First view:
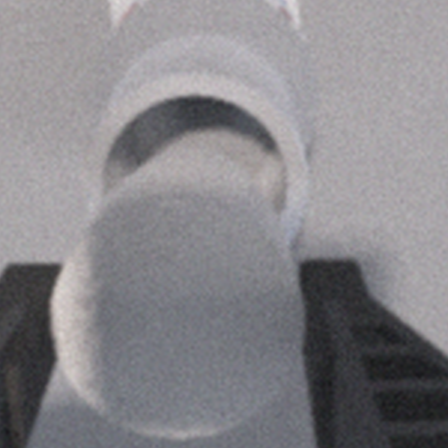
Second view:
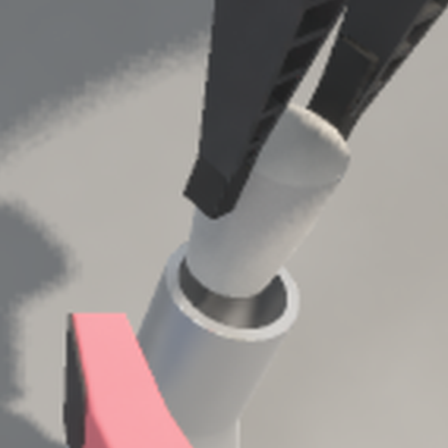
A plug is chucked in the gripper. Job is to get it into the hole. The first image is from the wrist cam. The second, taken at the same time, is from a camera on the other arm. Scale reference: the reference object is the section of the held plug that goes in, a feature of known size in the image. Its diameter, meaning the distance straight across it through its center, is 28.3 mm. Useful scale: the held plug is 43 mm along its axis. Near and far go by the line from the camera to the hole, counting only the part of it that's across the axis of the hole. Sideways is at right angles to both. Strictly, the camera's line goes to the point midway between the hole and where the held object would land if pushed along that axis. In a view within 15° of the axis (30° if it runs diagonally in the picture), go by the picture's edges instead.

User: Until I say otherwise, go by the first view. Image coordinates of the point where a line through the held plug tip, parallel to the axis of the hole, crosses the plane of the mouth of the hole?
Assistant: [193, 209]
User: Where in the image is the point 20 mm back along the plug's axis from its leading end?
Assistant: [186, 259]
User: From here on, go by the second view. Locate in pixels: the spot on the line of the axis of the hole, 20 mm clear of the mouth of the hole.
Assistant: [258, 232]
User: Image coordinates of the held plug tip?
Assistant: [227, 265]
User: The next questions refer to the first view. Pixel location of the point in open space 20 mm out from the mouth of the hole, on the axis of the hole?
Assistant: [190, 222]
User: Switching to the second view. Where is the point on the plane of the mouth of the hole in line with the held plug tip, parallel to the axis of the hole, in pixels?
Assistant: [223, 274]
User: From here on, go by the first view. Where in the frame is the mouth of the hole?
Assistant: [195, 185]
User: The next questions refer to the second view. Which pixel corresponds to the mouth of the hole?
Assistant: [232, 285]
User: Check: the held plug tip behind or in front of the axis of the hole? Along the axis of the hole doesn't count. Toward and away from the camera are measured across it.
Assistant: behind
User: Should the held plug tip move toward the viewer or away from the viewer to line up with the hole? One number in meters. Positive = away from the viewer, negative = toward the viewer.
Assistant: -0.002
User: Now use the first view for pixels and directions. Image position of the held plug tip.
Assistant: [192, 216]
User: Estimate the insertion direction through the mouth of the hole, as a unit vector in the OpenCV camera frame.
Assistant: [-0.02, -0.20, 0.98]
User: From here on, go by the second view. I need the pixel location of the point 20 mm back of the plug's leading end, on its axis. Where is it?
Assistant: [253, 210]
